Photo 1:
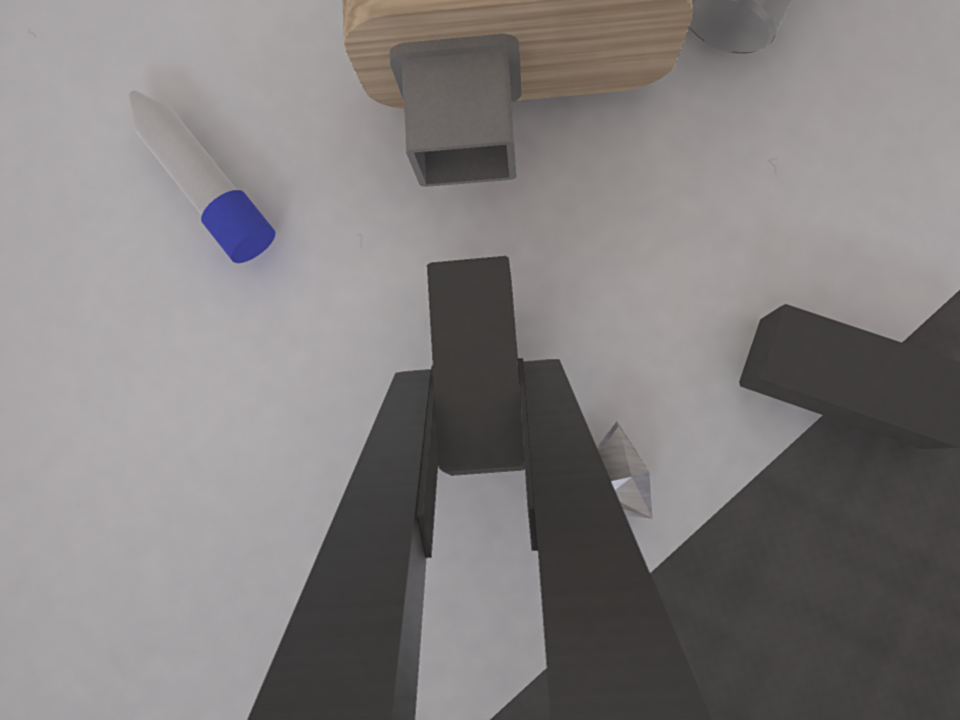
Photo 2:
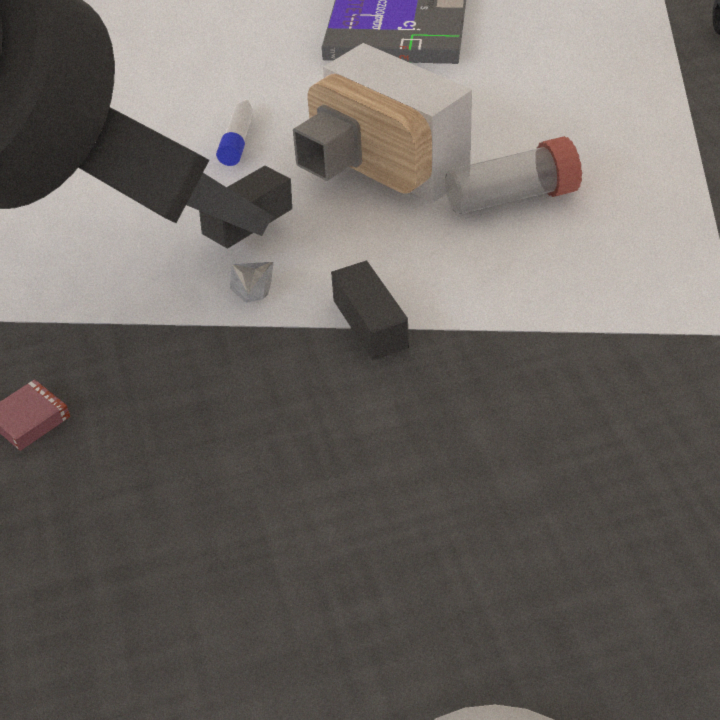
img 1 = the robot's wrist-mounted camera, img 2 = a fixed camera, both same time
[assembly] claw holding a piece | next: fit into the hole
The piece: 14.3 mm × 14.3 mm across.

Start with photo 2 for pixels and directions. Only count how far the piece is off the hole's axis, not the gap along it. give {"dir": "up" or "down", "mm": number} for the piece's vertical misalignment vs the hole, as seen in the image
{"dir": "down", "mm": 3.8}
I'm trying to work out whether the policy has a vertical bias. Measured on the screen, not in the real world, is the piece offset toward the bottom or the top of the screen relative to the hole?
Bottom
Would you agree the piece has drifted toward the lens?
No
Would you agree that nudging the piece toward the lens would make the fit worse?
No
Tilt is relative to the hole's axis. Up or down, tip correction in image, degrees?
Up 2°
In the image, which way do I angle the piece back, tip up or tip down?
Tip up
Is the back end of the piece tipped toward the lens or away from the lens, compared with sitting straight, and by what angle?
Toward the lens, 3°
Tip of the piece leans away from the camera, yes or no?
Yes
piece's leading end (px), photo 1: (470, 270)
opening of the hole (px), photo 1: (464, 165)
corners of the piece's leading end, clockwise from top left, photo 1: (430, 262), (505, 255), (508, 277), (439, 283)
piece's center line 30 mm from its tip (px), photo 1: (482, 435)
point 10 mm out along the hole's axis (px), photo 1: (467, 220)
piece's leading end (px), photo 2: (279, 186)
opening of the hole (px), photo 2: (310, 154)
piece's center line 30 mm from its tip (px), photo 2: (223, 219)
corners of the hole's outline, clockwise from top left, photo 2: (294, 131), (323, 145), (325, 178), (298, 163)
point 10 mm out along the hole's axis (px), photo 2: (292, 166)
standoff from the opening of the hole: 17.7 mm
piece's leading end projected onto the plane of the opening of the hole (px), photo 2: (311, 166)
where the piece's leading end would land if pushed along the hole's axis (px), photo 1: (465, 176)
